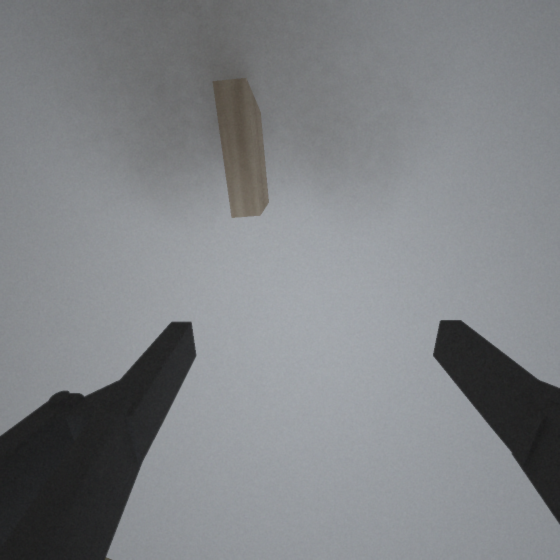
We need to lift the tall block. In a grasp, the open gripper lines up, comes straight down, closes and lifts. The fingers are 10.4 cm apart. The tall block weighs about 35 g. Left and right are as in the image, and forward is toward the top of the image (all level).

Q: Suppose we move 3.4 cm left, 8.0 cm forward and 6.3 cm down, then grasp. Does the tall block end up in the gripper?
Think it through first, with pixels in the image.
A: Open fingertips: [152, 149] and [343, 145]
Their height above the table: 4.2 cm
Way in: clear.
The fingers overlap it by 2.8 cm from their tips.
Width at the pads: 1.4 cm
Once gripped, the pads press on it head-on.
Weight: about 35 g
Center of mass: [248, 157], 0.5 cm horizontally from the middle of where it's gripped
The pads can hold that.
Answer: Yes

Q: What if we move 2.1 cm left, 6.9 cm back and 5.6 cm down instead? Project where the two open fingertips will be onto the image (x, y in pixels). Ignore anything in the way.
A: [199, 380] and [346, 380]

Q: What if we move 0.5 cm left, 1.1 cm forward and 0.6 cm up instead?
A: [173, 322] and [434, 321]
